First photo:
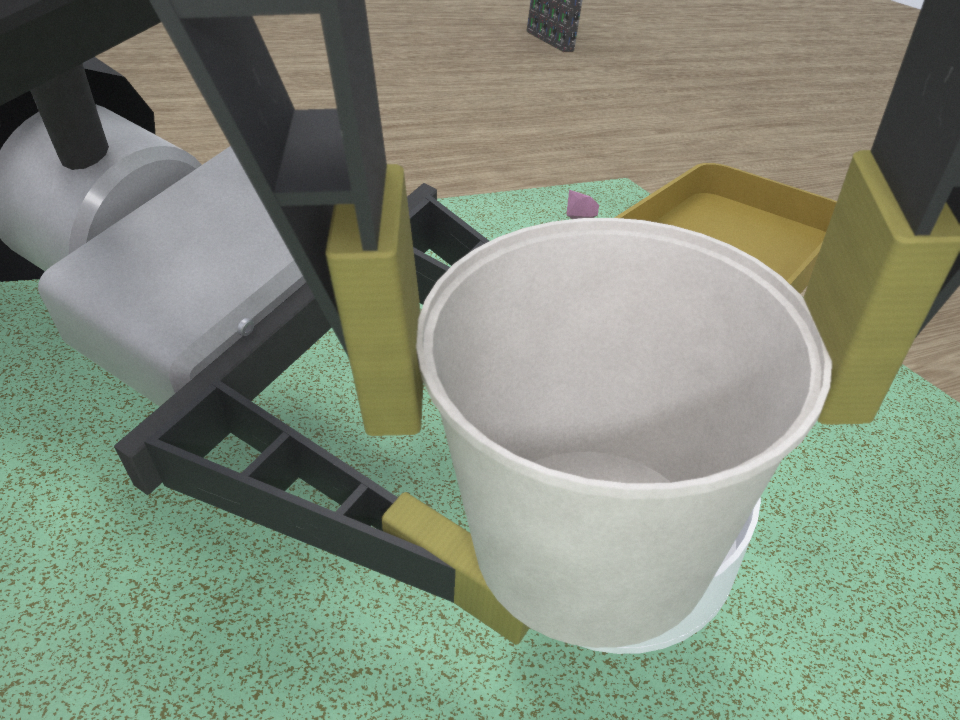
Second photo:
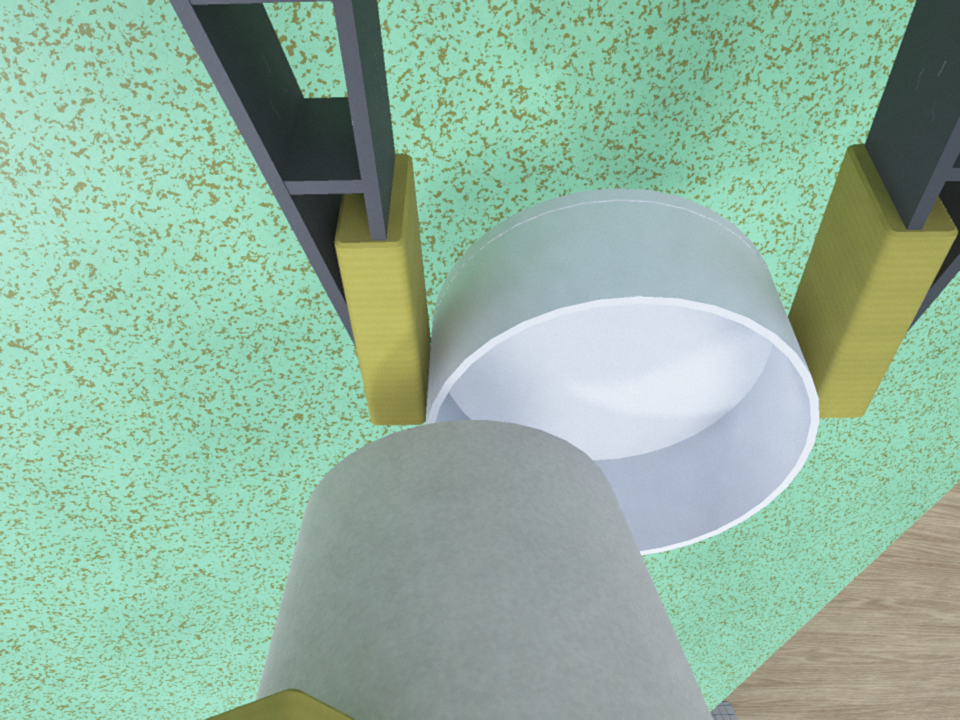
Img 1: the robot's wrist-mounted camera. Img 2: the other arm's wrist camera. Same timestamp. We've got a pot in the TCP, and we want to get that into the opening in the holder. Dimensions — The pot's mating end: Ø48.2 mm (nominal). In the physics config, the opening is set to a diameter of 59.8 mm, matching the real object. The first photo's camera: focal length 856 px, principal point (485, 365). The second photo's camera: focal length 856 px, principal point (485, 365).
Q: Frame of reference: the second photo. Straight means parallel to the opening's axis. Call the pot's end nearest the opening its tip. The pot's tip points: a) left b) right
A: a
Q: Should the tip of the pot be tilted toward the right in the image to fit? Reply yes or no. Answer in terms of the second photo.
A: yes
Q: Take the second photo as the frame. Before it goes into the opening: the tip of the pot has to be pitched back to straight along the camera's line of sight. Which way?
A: Toward the lens
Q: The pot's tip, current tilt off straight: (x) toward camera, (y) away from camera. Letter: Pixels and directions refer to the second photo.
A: y
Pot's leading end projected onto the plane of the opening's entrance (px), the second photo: (462, 470)
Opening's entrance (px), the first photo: (623, 476)
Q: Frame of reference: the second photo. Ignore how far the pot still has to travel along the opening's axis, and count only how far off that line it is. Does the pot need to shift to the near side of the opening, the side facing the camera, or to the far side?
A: near
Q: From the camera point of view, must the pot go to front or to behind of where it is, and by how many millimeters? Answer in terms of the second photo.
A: To front, 3.4 mm
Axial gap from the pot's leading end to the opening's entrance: 11.9 mm
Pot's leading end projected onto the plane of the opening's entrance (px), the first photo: (588, 568)
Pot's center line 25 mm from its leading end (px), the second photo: (473, 681)
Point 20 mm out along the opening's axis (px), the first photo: (632, 423)
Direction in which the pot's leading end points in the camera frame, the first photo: [0.01, 0.73, 0.68]
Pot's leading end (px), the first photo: (592, 539)
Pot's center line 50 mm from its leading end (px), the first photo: (615, 359)
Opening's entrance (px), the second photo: (618, 447)
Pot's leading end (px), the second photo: (461, 529)
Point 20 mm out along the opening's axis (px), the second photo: (634, 553)
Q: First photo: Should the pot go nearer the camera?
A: No
